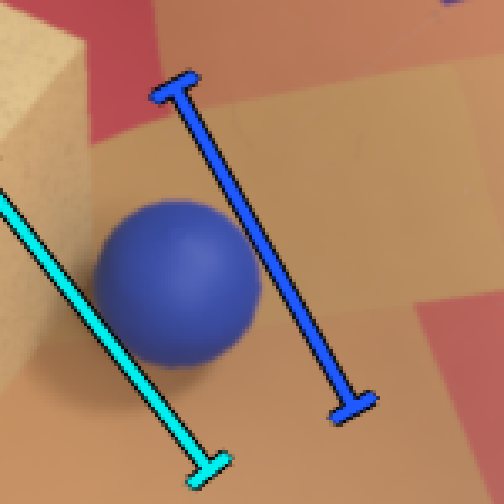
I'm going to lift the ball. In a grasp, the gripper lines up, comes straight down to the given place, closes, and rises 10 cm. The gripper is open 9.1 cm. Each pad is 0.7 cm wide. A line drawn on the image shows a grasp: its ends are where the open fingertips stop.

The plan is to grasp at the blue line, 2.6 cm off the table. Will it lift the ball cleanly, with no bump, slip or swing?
No
